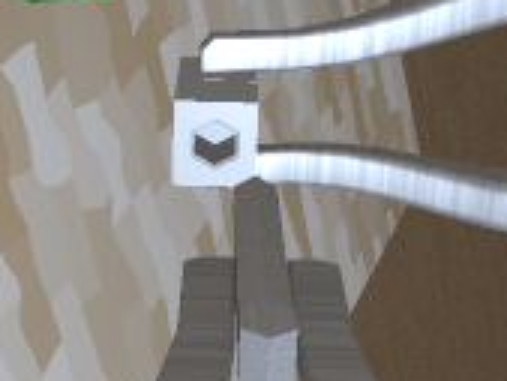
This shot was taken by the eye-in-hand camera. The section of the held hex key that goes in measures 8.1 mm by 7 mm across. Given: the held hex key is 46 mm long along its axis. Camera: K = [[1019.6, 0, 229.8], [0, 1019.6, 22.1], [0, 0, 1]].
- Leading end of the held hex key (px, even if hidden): (254, 196)
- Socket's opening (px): (214, 144)
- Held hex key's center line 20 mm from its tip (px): (259, 258)
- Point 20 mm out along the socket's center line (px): (213, 196)
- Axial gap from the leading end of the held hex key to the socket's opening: 12.7 mm
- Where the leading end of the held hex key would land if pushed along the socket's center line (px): (253, 164)
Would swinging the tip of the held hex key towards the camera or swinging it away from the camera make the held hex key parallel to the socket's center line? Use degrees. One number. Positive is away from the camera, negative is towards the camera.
0
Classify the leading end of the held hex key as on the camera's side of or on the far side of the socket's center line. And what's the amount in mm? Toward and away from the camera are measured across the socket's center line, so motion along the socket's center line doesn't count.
3.8 mm to the far side
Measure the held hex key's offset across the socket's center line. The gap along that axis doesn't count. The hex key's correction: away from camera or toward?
Toward the camera.
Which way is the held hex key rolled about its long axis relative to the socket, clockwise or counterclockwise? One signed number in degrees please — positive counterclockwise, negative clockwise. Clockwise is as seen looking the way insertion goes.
0
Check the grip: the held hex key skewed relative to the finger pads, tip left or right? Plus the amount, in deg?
1° left
